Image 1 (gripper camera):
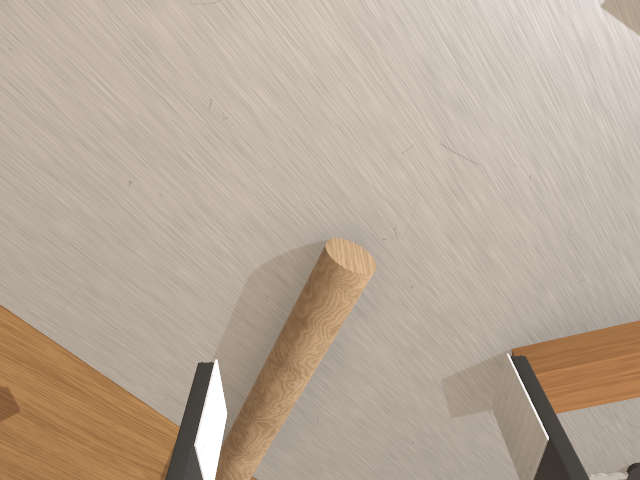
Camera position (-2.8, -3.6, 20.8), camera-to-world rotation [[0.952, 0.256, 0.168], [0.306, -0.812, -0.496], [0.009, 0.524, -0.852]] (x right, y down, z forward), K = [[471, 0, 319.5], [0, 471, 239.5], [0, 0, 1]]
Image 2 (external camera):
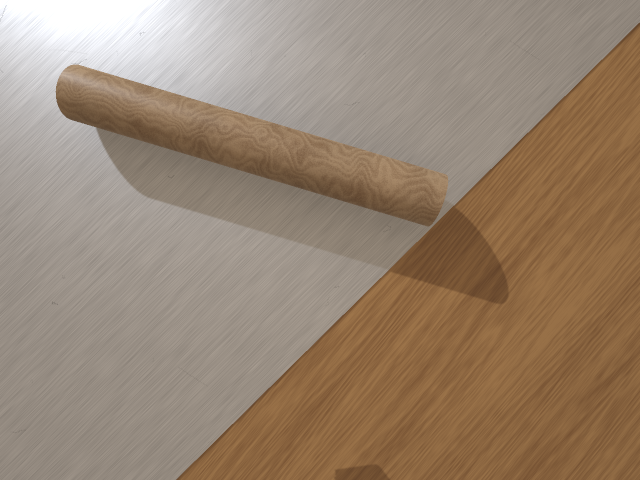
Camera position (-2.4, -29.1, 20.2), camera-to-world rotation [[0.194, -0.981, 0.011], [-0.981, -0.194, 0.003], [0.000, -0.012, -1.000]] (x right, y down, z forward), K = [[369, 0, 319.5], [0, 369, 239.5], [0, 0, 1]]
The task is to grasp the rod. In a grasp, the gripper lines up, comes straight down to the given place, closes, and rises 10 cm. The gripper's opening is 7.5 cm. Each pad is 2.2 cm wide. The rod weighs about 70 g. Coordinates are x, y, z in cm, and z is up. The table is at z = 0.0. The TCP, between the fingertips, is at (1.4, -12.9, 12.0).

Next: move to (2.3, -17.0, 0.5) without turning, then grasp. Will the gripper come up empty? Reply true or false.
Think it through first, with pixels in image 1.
Open fingertips: (259, 268) and (402, 265)
Their height above the table: 0.5 cm
Way in: clear.
The fingers overlap it by 2.3 cm from their tips.
Width at the pads: 3.7 cm
Once gripped, the pads press on it head-on.
Weight: about 70 g
Center of mass: (281, 380), 8.2 cm horizontally from the middle of where it's gripped
The pads can hold that.
Answer: false
